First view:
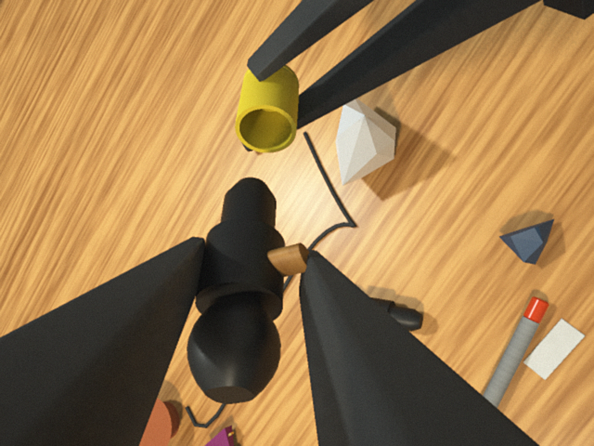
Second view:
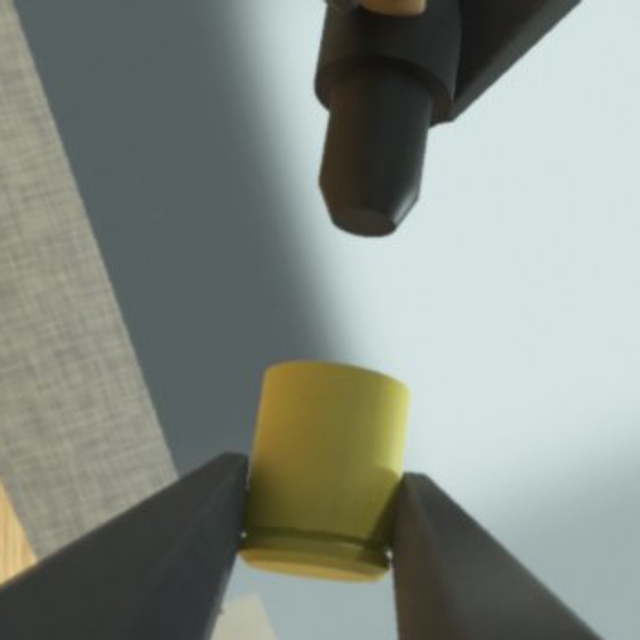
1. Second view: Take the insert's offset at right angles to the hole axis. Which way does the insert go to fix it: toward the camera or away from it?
Toward the camera, 2.3 mm.
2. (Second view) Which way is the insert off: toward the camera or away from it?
Away from the camera, 2.3 mm.
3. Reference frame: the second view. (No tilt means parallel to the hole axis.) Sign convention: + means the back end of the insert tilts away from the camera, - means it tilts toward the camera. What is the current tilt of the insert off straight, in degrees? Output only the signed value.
-2
